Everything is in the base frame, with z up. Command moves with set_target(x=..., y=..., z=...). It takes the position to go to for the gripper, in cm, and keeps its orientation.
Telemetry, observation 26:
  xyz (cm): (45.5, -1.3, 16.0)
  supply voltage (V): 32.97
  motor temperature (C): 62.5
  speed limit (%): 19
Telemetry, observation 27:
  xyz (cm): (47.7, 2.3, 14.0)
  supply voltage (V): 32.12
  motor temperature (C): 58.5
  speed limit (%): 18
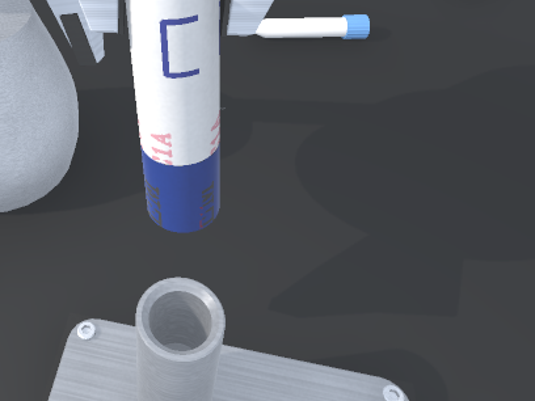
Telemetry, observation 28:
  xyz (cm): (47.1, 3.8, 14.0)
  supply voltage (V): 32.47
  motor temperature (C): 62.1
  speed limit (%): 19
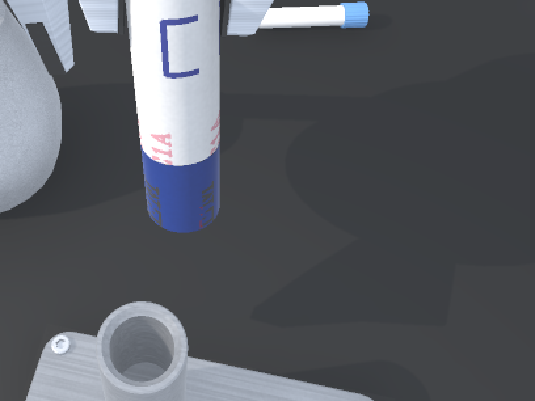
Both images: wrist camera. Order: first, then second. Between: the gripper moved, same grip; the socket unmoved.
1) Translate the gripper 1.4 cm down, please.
set_target(x=47.1, y=3.8, z=12.6)
